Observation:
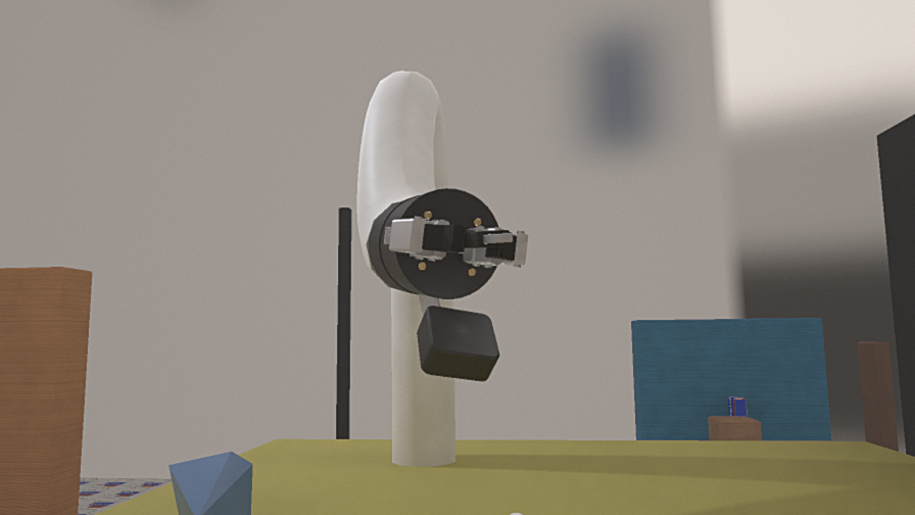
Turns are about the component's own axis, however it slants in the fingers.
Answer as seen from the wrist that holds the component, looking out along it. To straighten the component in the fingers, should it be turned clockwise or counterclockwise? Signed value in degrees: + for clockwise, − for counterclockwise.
-11
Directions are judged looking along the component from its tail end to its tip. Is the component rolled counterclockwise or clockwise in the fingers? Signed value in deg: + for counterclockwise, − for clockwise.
-11
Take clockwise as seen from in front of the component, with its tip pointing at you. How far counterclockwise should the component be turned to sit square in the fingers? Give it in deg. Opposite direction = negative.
-11
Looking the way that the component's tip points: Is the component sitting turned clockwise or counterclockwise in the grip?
clockwise
